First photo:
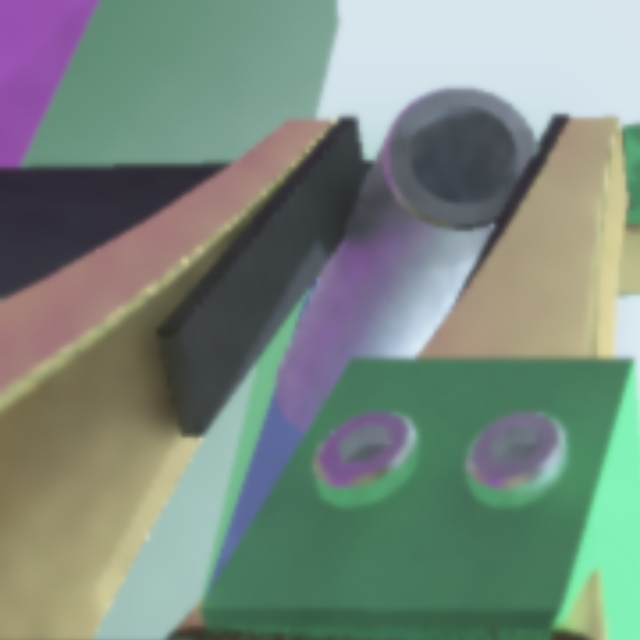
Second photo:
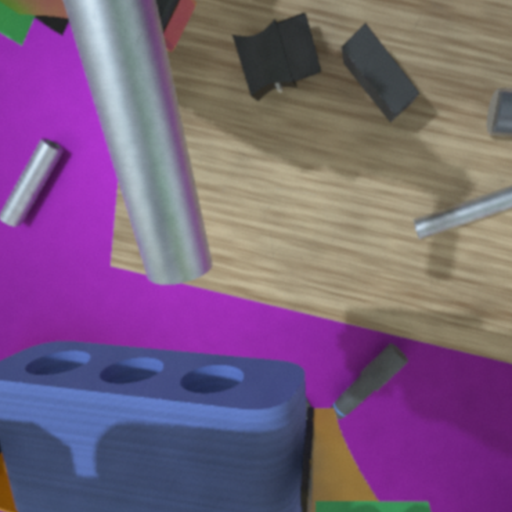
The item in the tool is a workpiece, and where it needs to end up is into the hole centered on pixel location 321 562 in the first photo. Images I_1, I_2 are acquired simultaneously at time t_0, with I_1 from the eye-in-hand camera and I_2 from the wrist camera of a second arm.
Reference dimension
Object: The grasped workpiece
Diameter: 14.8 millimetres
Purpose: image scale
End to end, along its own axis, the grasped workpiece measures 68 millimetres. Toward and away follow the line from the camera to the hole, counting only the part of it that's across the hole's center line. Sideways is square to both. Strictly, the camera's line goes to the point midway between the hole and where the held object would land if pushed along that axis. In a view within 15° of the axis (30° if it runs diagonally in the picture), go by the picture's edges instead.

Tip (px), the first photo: x=336, y=376
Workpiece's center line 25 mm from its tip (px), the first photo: x=374, y=310
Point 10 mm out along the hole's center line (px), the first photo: x=315, y=544
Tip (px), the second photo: x=180, y=269
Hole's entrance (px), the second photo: x=132, y=369
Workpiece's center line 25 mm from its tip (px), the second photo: x=151, y=157
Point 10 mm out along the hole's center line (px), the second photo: x=127, y=333
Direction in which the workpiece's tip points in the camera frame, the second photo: [0.07, 0.85, 0.51]
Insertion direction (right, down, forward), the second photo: [0.01, 0.96, 0.30]
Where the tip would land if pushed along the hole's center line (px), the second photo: x=190, y=374
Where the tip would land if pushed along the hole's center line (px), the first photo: x=349, y=439

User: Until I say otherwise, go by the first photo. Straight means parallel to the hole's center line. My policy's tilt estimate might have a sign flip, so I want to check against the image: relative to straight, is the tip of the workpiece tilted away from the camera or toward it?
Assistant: The tip is tilted away from the camera.

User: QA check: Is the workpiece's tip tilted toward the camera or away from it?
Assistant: The tip is tilted 8.0° away from the camera.

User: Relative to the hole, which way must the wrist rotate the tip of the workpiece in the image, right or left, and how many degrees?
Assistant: Right, 11.9 degrees

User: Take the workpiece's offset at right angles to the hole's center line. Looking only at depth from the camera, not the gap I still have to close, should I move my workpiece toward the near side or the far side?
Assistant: Toward the near side.

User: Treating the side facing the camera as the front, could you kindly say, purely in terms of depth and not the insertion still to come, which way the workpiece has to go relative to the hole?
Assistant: Toward the front

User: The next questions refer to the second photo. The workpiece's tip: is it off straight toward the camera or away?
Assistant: Away, by 11.5°.

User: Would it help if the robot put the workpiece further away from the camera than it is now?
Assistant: Yes

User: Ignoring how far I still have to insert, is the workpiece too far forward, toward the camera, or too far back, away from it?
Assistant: It's too far forward.
